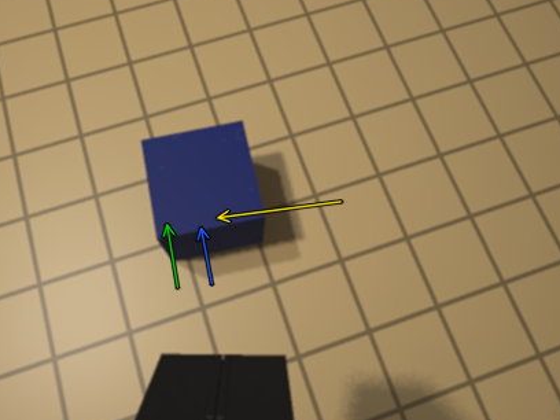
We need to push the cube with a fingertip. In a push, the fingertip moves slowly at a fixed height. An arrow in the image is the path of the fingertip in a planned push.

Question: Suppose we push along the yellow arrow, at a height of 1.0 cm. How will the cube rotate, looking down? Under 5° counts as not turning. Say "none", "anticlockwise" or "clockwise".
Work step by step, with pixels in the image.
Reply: The push goes from (341, 201) to (218, 217).
In the image, it goes mostly left.
The center of mass is at (205, 194). Projected to the push's height, it's at (208, 203).
The push's line passes below the center of mass.
Pushing left, below the center of mass, turns it clockwise.
Answer: clockwise
